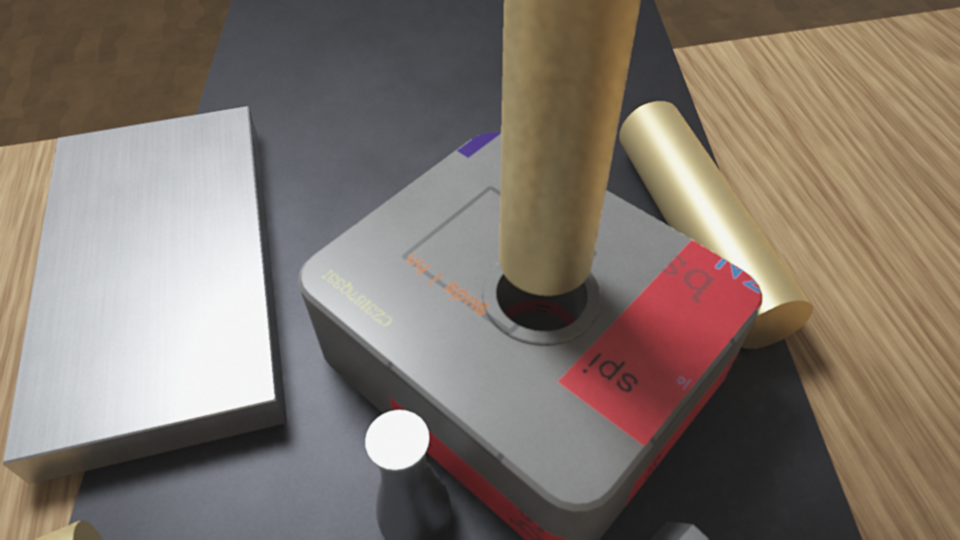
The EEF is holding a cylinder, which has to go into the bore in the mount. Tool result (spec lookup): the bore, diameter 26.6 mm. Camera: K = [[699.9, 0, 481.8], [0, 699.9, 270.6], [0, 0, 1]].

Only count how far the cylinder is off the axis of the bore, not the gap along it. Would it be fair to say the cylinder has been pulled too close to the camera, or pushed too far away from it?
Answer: pushed

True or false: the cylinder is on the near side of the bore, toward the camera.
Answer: False

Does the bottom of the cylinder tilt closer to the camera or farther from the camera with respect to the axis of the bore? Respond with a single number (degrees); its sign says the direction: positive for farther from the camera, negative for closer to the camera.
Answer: 0

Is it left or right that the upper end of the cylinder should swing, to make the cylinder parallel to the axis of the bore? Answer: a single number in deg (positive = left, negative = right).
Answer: 0
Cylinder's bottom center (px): (545, 258)
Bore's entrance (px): (541, 293)
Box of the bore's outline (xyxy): [495, 258, 587, 331]
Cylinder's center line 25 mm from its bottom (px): (552, 194)
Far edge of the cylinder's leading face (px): (548, 224)
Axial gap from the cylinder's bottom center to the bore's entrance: 11.4 mm
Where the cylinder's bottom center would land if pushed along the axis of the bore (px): (543, 283)
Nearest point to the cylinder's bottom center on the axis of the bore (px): (544, 268)
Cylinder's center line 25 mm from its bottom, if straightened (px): (551, 195)
